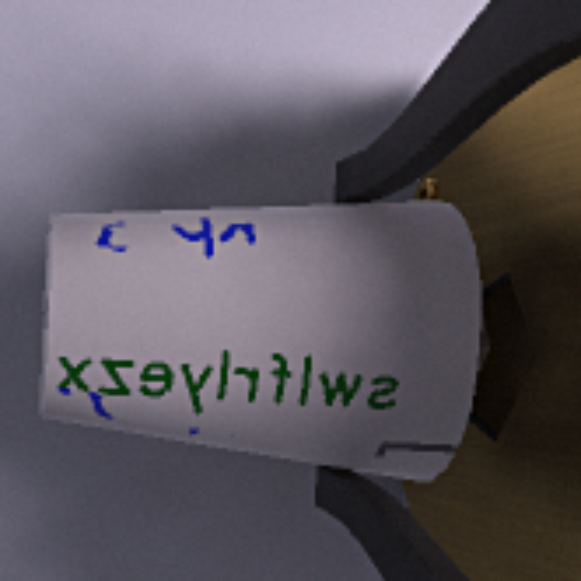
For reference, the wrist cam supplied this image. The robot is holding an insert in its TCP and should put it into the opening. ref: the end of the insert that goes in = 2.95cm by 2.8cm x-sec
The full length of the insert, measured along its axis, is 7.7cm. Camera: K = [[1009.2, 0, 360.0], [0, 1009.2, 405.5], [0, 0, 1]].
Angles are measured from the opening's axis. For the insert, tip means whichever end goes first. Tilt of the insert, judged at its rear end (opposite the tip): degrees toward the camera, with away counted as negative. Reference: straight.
-6°
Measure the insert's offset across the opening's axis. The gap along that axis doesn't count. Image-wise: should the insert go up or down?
Down
